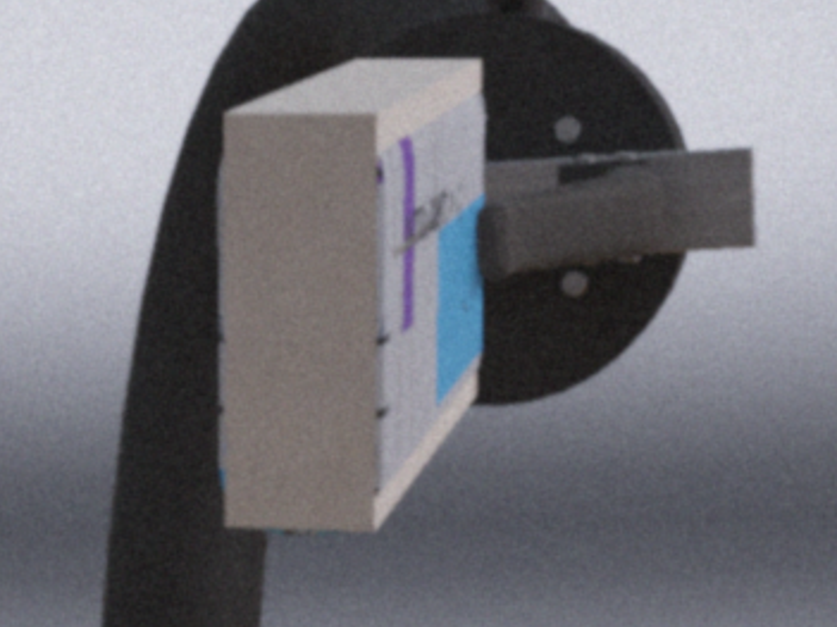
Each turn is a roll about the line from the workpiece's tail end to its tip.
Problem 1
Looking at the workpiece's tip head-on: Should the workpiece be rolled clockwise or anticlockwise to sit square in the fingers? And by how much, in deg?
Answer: Anticlockwise, 4.0°
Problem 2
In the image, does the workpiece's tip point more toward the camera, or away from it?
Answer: Toward
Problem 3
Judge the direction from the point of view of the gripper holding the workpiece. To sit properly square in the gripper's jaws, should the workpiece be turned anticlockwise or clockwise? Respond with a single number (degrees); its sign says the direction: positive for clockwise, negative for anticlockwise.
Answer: +4.0
